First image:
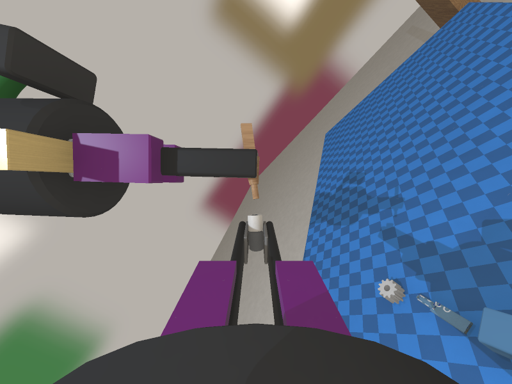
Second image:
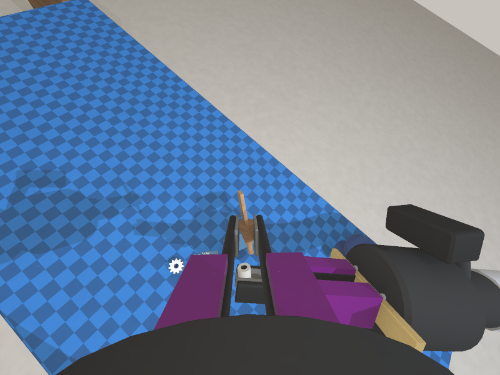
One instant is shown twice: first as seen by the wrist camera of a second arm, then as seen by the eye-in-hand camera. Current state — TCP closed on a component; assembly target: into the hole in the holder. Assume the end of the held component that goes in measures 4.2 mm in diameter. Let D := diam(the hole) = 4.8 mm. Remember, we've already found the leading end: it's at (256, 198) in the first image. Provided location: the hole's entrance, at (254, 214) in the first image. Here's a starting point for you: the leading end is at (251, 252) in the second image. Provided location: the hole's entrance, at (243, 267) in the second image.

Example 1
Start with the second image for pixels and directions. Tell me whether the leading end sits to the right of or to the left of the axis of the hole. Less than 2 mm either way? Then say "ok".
right

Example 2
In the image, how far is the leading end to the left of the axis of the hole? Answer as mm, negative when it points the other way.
-6.6

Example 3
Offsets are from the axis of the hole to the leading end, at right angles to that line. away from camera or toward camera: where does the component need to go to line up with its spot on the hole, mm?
toward camera, 1.5 mm

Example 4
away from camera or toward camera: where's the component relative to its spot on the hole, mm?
away from camera, 1.5 mm

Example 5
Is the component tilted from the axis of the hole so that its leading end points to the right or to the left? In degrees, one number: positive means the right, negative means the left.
4

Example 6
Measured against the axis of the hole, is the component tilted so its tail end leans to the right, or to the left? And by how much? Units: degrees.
left, 4°

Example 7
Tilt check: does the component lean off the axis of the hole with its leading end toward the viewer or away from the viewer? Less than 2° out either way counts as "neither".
away
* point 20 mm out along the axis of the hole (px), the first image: (253, 186)
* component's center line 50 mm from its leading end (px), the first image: (246, 126)
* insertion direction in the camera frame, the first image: [0.05, 1.00, -0.01]
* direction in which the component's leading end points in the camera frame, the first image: [0.13, 0.99, -0.09]
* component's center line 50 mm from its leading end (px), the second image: (240, 194)
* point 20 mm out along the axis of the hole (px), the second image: (241, 245)
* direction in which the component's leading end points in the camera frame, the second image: [0.14, 0.92, 0.37]
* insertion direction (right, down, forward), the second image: [0.08, 0.95, 0.29]
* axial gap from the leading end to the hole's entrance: 11.2 mm
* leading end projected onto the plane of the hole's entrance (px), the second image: (252, 264)
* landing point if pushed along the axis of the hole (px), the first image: (257, 215)
